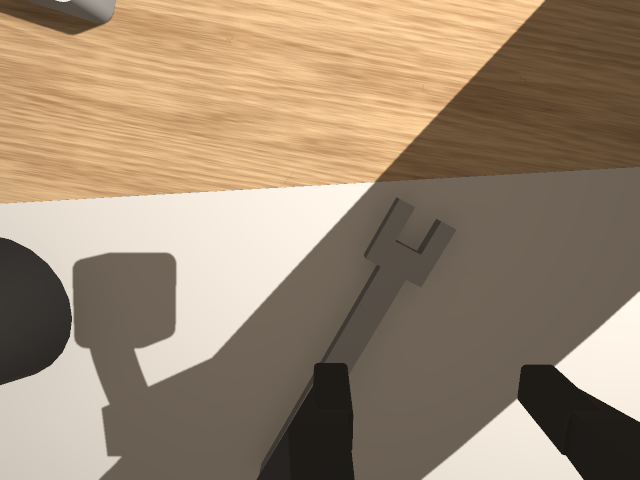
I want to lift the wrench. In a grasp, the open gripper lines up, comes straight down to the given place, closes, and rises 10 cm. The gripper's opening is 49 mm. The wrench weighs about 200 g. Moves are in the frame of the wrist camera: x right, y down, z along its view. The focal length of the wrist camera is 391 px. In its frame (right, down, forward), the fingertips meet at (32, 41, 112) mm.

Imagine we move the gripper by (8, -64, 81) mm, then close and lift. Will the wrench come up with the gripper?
No.

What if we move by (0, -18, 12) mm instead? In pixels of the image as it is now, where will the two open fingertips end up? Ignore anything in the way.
(344, 309) and (498, 310)

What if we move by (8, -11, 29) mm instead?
(362, 322) and (498, 323)

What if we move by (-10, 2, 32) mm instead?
(314, 353) and (446, 355)

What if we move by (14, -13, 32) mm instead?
(378, 315) and (511, 316)
